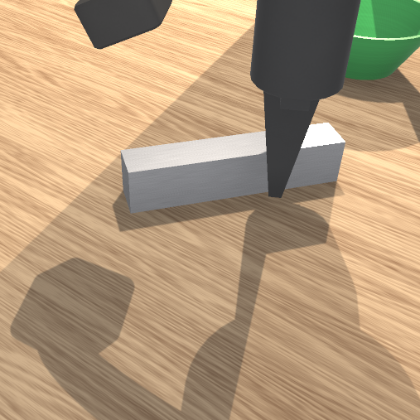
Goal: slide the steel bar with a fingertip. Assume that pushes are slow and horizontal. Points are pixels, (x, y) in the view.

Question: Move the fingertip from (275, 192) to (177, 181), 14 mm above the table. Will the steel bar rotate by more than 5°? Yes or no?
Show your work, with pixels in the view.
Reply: In the view, it goes mostly left.
The center of mass is at (233, 166).
The push's line passes below the center of mass.
Pushing left, below the center of mass, turns it clockwise.
Answer: Yes
